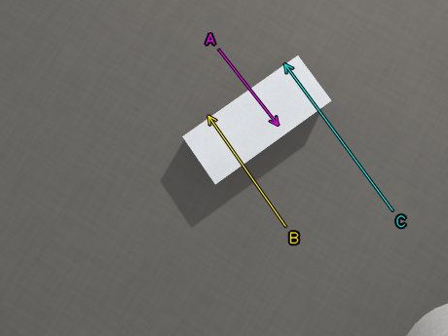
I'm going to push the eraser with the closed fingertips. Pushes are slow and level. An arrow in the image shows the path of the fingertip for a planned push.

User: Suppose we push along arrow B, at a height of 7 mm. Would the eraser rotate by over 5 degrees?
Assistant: Yes.
